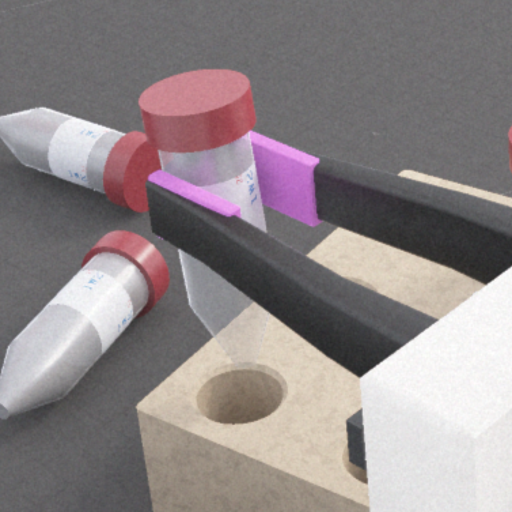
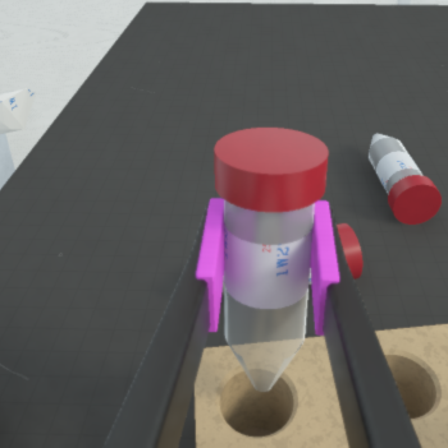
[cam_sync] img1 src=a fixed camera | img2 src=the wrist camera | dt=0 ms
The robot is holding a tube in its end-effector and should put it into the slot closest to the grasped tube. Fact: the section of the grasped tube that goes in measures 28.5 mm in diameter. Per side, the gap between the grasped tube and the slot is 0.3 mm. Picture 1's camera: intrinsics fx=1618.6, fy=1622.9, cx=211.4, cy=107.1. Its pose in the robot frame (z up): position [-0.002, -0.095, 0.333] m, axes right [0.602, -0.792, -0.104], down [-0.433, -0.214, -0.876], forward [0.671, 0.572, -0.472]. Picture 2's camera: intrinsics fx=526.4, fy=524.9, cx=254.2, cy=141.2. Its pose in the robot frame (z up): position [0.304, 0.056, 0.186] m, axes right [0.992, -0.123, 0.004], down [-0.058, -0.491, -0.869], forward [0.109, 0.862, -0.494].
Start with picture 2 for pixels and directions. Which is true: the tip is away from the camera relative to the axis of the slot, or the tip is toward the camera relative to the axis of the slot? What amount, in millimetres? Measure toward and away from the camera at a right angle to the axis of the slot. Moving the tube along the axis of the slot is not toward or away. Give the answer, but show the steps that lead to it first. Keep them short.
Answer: Picture 2: tip at (262, 384), slot at (256, 398)
Picture 1: tip at (245, 362), slot at (239, 392)
Let g be the gap along the axis, d the offset away from picture 2's camera, and s the offset to the right in picture 2
s ≈ 2.3 mm
In picture 2 it looks 4.8 mm out along the axis: 0.56 g + 0.83 d - 0.01 s = 4.8
In picture 1 it looks 9.4 mm out along the axis: 0.79 g + 0.47 d + 0.4 s = 9.4
Solving: g = 12.2 mm, d = -2.4 mm
Answer: Toward, 2.4 mm
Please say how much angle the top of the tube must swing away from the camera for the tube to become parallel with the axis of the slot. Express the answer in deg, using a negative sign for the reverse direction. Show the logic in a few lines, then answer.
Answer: If it were straight, the tube would be seen about 36° from end-on
It's seen about 42° from end-on
Its top leans 42 - 36 = 6° away from the camera, so its tip points toward the camera
Answer: -6
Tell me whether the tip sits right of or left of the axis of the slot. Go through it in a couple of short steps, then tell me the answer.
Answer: Tip at (262, 384), slot at (256, 398)
Gap along the axis ≈ 12.3 mm
Pushed straight in, it lands at (262, 404)
Its miss has a component of 5.8 px right
Scale that way ≈ 2.58 px/mm
Offset = 5.8 / 2.58 = 2.2 mm
Answer: Right
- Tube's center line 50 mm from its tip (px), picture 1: (220, 227)
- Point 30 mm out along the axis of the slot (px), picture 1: (230, 318)
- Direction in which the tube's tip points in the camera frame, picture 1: [0.17, 0.91, 0.39]
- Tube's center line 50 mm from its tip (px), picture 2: (266, 275)
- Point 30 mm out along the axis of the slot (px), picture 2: (257, 346)
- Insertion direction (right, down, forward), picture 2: [0.00, 0.87, 0.49]
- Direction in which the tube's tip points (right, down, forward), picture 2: [-0.02, 0.92, 0.40]
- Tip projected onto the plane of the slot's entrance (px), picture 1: (249, 392)
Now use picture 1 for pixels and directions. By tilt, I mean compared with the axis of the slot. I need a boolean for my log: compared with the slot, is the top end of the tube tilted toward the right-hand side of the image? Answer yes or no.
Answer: no
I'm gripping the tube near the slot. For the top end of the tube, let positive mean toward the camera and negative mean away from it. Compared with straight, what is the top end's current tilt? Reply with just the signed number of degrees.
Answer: -5
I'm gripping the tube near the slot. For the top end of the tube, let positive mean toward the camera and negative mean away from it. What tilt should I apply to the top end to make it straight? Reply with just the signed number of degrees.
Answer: 5
